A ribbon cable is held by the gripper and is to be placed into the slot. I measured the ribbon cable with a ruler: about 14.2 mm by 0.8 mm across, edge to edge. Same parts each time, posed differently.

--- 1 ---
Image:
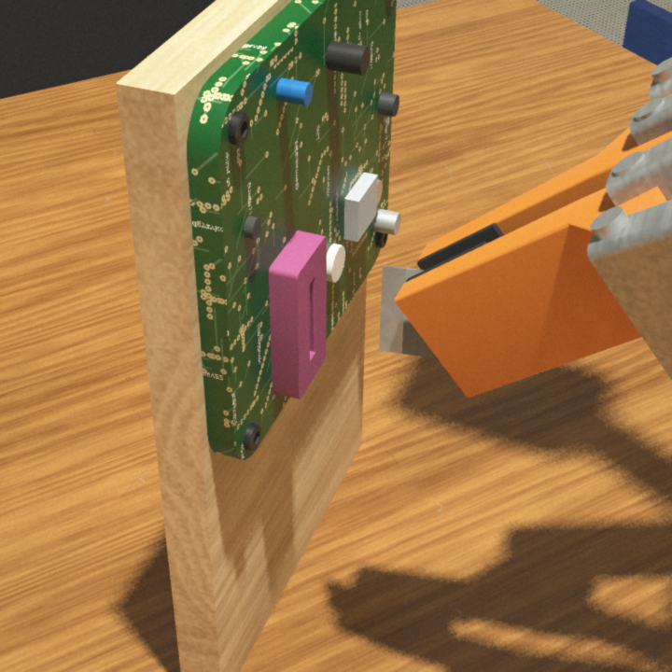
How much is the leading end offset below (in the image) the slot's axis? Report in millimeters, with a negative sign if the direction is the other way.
-4.4
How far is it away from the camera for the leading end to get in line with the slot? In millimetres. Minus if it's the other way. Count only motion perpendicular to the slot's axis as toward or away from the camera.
3.3
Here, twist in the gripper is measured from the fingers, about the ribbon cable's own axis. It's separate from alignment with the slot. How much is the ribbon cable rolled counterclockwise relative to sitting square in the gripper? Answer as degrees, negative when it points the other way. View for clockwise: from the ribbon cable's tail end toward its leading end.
-21
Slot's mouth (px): (312, 319)
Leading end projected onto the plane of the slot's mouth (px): (312, 292)

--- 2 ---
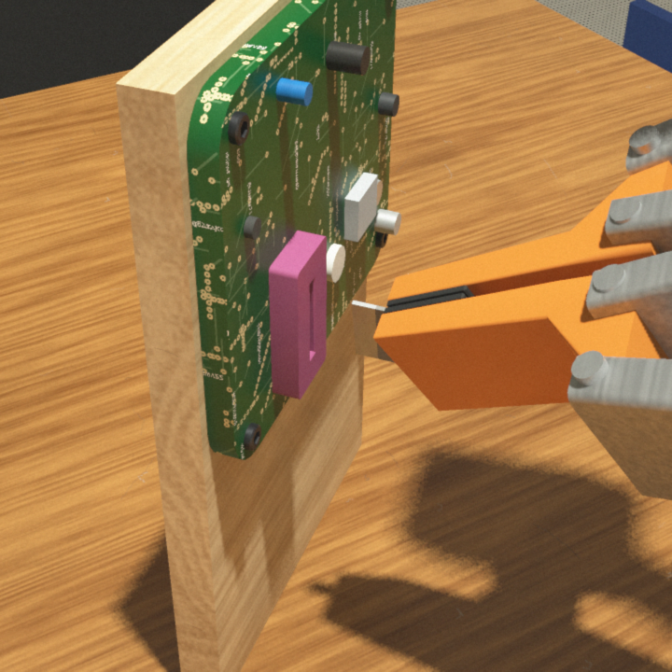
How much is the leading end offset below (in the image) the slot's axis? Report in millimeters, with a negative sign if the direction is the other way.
-0.2
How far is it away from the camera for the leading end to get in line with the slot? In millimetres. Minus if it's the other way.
-1.9
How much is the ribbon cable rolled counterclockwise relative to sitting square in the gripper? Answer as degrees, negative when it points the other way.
0
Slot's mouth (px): (312, 319)
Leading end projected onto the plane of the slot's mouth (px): (316, 318)

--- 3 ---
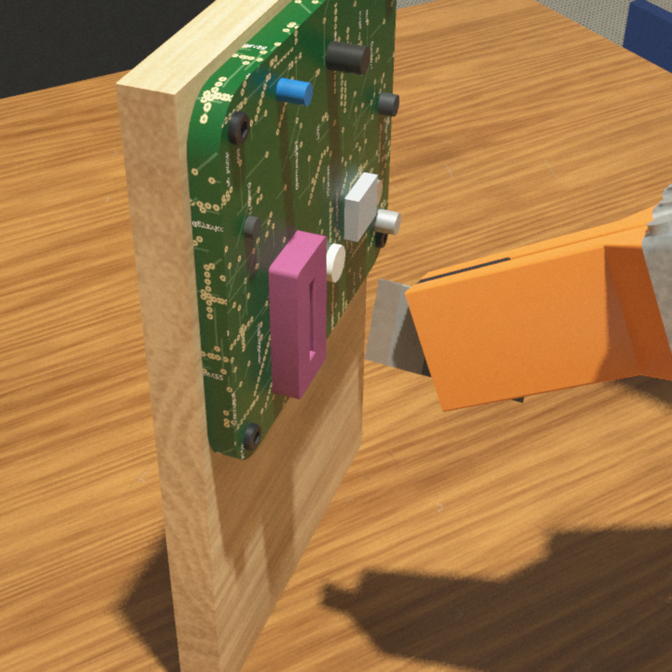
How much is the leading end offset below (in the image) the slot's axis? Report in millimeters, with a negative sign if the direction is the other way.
-2.3
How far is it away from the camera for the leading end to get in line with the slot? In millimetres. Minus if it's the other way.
1.8
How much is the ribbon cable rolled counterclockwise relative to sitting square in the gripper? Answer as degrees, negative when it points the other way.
0
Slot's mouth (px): (312, 319)
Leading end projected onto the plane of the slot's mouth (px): (312, 305)

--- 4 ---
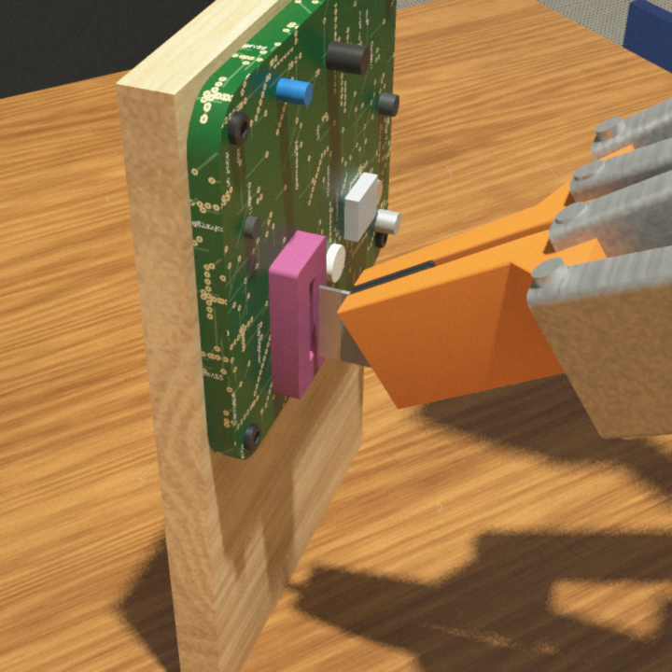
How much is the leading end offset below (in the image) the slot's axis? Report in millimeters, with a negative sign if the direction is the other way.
0.0
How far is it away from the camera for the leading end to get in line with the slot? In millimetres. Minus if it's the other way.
0.0
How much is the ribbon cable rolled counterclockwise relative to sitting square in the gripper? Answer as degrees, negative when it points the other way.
0
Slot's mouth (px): (312, 319)
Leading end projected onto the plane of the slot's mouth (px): (312, 319)

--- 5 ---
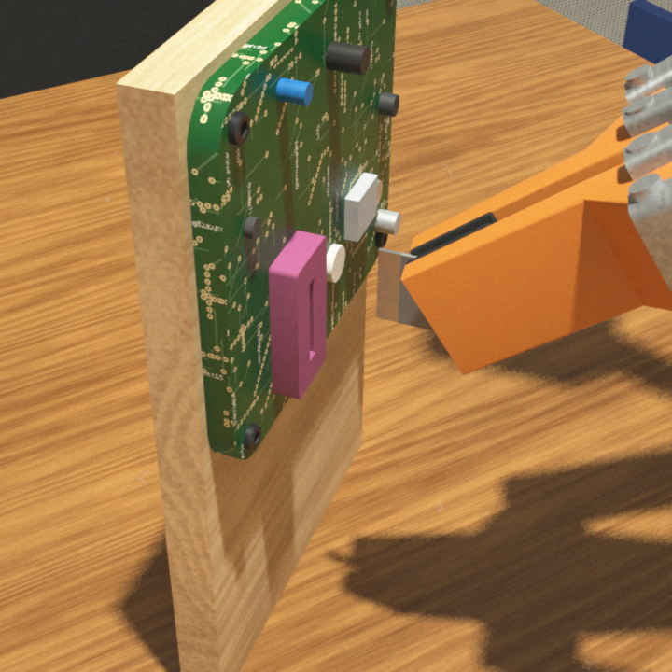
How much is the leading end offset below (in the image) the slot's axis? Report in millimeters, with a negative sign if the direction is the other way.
-8.5
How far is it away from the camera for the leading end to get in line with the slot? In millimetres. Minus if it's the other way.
-6.5
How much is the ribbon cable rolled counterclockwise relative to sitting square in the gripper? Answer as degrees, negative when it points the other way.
6
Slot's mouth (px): (312, 319)
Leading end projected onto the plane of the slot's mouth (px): (334, 273)

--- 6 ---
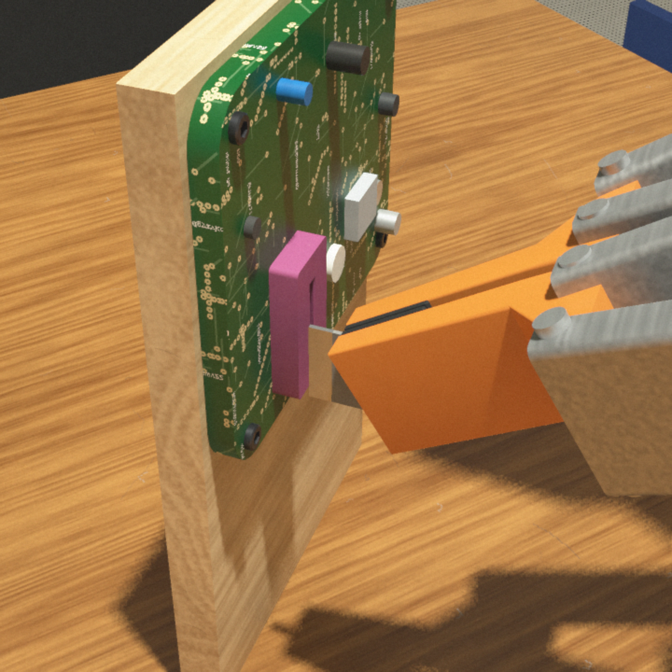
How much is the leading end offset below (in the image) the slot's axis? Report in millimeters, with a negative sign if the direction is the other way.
6.8
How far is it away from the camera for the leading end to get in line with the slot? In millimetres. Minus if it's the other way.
8.4
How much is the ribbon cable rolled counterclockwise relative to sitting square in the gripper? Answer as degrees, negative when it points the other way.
0
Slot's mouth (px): (312, 319)
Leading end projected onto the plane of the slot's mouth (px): (288, 355)
